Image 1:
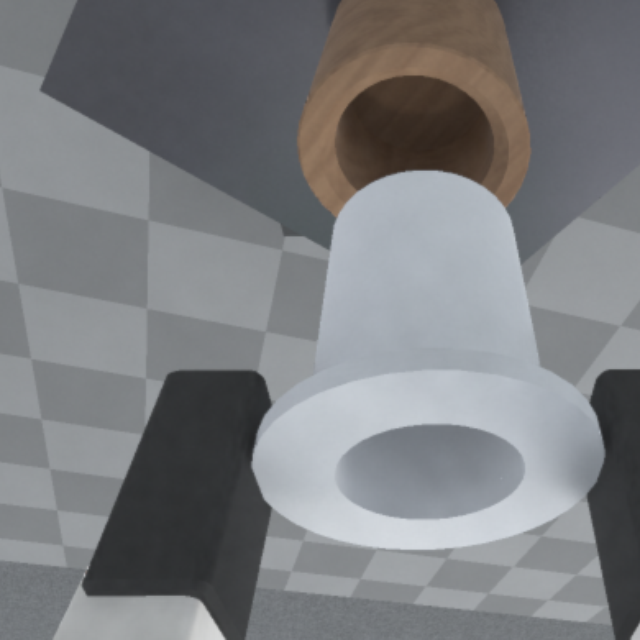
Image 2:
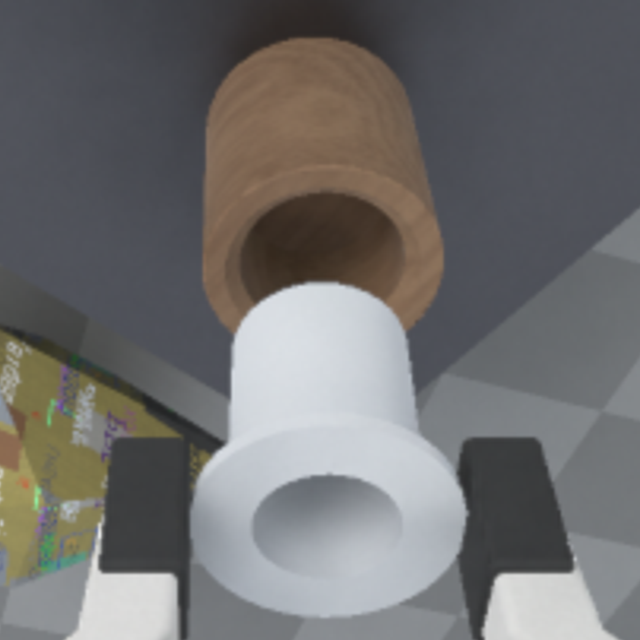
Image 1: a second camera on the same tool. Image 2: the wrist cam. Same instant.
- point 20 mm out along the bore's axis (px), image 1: (410, 245)

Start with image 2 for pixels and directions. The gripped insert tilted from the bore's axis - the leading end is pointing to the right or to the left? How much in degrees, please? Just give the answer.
right, 2 degrees

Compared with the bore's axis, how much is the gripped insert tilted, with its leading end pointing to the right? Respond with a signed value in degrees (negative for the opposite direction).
2
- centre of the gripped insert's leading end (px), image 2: (319, 354)
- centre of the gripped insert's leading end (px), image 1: (423, 245)
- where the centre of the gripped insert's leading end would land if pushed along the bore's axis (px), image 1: (425, 161)

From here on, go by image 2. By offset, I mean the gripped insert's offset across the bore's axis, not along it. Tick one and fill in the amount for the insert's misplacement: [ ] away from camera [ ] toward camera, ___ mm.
Toward camera, 1 mm

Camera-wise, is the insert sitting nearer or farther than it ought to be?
nearer
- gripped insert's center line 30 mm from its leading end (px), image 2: (326, 524)
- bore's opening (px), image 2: (322, 271)
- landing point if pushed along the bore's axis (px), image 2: (312, 267)
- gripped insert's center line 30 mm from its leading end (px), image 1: (430, 470)
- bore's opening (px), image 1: (414, 157)

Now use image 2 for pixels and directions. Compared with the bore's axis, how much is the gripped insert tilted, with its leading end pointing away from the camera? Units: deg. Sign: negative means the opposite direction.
1
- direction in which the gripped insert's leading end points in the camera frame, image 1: [-0.05, -0.67, 0.74]
